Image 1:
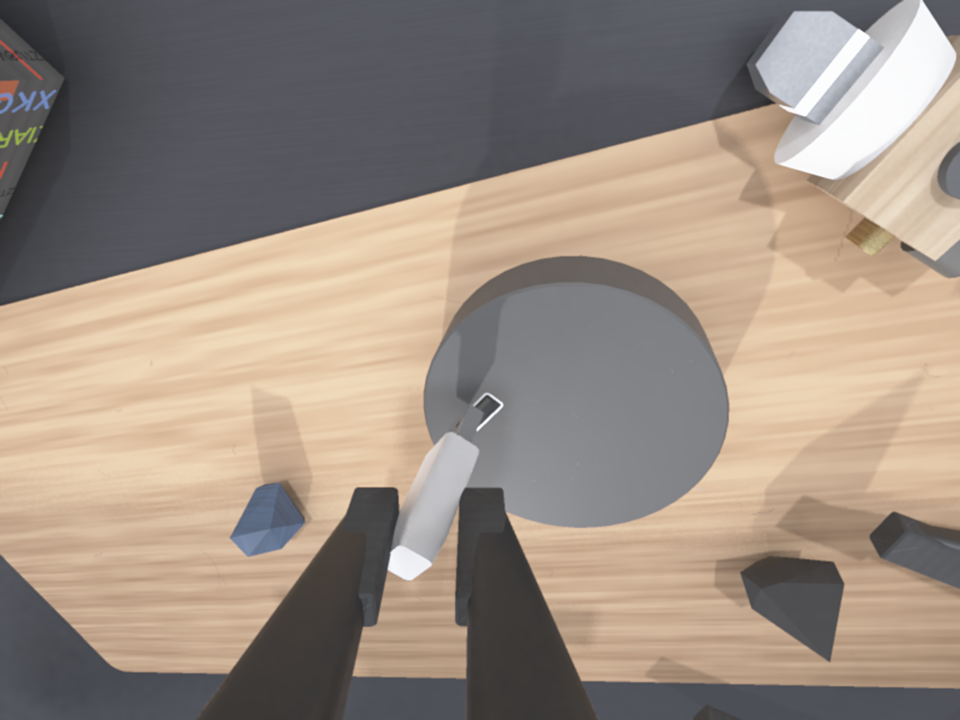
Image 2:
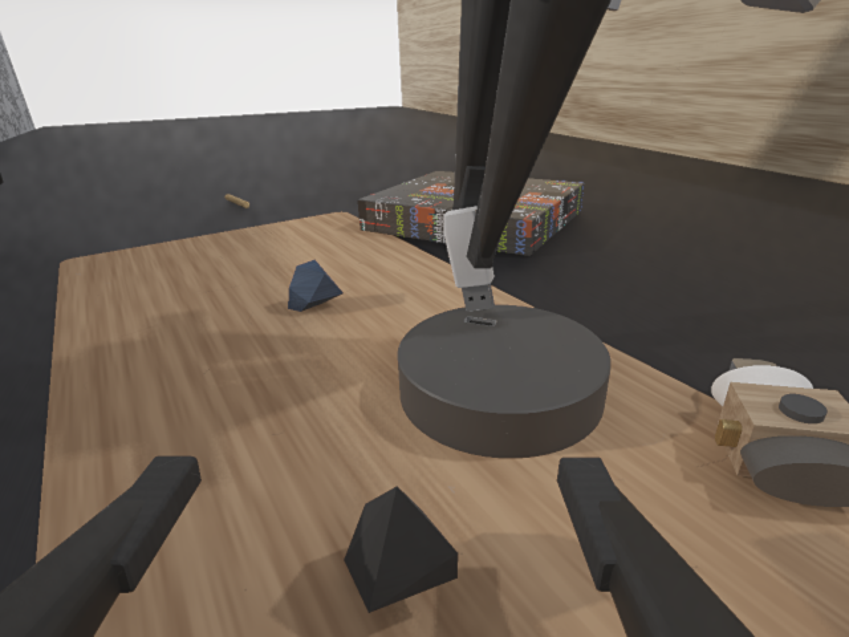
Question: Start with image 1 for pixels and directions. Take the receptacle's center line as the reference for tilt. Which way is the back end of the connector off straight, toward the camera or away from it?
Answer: Away from the camera, by 11.2°.
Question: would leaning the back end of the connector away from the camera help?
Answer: no
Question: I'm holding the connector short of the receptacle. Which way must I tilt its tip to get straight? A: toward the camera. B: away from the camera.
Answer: B
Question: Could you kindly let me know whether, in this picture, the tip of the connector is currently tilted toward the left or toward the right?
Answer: The tip is tilted toward the right.
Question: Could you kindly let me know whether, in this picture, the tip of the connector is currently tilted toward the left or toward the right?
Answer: The tip is tilted toward the right.
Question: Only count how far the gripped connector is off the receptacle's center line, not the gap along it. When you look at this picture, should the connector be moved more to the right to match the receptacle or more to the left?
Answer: right
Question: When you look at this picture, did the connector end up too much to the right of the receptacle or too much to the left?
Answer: left
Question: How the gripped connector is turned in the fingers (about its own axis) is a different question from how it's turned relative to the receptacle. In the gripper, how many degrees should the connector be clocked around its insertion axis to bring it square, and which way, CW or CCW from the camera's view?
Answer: 28.8° CCW
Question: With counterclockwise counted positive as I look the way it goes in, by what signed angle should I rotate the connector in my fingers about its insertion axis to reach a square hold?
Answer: 28.8°
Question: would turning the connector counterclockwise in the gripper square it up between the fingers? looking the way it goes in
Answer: yes
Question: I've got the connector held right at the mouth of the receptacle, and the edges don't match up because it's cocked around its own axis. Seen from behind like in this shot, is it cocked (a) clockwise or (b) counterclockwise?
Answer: b
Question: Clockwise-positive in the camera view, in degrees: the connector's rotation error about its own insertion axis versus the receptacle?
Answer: -5.2°
